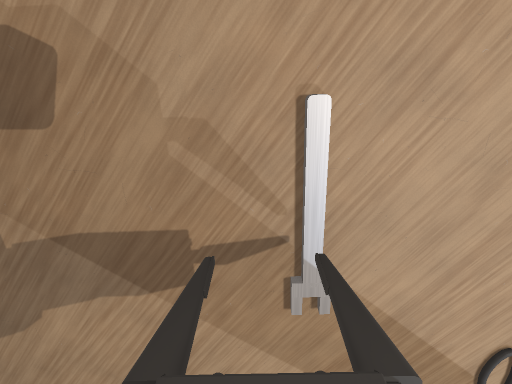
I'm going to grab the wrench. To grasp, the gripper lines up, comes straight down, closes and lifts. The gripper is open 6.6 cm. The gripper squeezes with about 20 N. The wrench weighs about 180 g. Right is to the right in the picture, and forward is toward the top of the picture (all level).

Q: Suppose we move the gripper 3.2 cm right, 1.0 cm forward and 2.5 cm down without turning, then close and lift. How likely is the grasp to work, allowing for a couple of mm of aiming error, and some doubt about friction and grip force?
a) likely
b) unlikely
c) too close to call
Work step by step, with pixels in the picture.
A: Open fingertips: (262, 227) and (353, 224)
Their height above the table: 0.4 cm
Way in: clear.
The fingers overlap it by 0.5 cm from their tips.
Width at the pads: 1.4 cm
Once gripped, the pads press on it head-on.
Weight: about 180 g
Center of mass: (312, 230), 0.3 cm horizontally from the middle of where it's gripped
The pads can hold that.
Answer: a

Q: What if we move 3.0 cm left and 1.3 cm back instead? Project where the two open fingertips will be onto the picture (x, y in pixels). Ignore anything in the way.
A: (171, 274) and (268, 272)

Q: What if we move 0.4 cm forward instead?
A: (214, 254) and (315, 251)

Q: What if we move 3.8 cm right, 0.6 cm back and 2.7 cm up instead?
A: (274, 298) and (390, 295)
